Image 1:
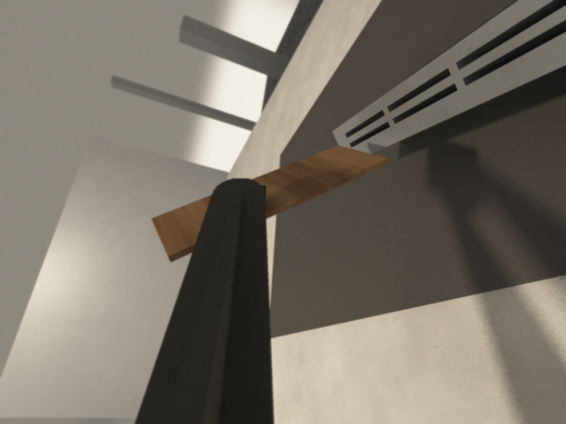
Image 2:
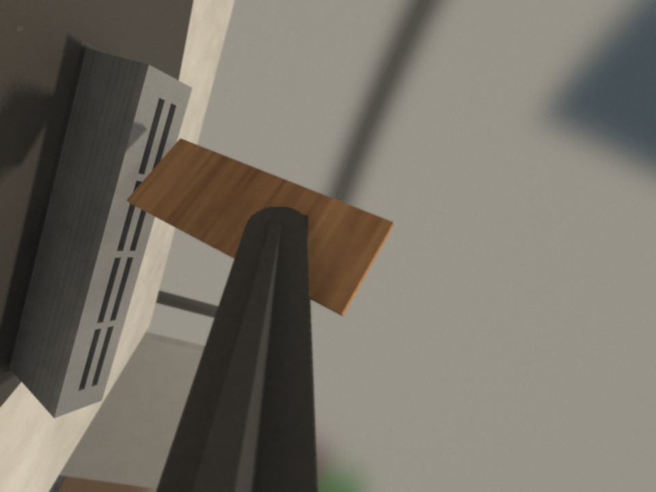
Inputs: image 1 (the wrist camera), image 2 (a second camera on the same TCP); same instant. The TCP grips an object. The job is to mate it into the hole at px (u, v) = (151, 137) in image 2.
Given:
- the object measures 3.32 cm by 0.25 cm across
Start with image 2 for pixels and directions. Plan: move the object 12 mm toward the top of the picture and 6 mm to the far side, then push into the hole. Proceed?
No. Tilt the object's back end 3° to the near side, pivoting on its tip. Twist it 28° counterclockwise, as seen from its back end. Then make that move, and slide it straight in.
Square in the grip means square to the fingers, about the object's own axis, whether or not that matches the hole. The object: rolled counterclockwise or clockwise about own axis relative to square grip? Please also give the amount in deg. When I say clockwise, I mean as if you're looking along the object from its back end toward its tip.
20° counterclockwise
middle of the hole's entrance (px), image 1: (367, 135)
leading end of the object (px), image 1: (361, 153)
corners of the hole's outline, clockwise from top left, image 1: (349, 143), (387, 121), (390, 126), (351, 147)
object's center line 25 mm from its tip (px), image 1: (319, 171)
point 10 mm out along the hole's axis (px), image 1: (353, 142)
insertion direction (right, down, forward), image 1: [0.83, -0.43, 0.35]
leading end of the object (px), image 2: (155, 169)
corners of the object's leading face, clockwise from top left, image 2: (179, 137), (183, 142), (130, 203), (125, 200)
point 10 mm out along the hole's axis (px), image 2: (166, 143)
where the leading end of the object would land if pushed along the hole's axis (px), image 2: (129, 158)
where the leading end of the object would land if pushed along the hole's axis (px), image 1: (387, 140)
